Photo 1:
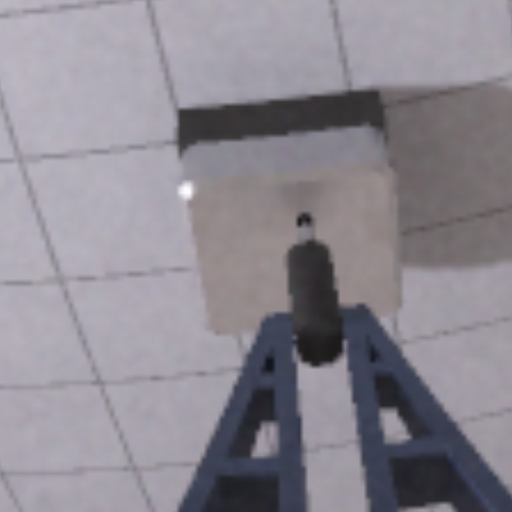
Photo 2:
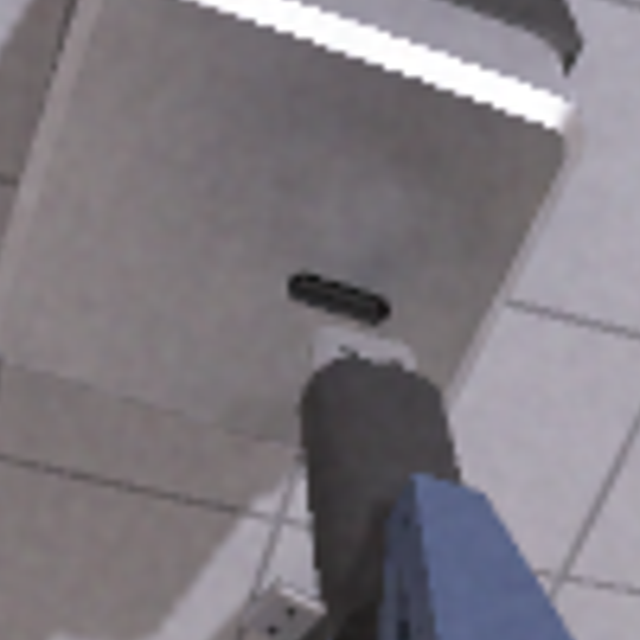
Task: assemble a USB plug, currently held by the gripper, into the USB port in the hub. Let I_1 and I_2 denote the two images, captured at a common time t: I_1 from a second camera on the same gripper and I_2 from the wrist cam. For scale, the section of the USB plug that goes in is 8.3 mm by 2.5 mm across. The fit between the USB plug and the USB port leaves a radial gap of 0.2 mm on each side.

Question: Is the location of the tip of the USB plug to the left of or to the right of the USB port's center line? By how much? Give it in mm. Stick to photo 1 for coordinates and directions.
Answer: 0 mm

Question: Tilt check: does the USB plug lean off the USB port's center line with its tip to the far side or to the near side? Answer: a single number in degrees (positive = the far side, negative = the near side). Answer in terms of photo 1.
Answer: 5

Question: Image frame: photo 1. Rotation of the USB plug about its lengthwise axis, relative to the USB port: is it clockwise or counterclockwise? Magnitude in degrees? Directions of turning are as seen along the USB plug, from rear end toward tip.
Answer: 0°

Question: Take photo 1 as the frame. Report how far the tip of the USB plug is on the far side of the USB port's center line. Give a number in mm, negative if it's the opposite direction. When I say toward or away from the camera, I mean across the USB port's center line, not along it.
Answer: -2

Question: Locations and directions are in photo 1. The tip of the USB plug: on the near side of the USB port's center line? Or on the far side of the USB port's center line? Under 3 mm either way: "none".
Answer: none
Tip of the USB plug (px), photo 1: (306,242)
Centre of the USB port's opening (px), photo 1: (305,231)
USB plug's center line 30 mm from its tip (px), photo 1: (319,341)
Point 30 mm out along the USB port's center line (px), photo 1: (317,335)
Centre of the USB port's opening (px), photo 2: (338,299)
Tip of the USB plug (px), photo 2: (361,345)
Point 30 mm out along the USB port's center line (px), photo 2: (344,550)
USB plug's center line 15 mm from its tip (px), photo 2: (382,472)
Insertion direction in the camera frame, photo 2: [-0.07, -0.54, 0.84]
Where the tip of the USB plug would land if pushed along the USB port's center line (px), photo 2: (359,305)
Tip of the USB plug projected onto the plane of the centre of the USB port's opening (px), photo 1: (304,224)
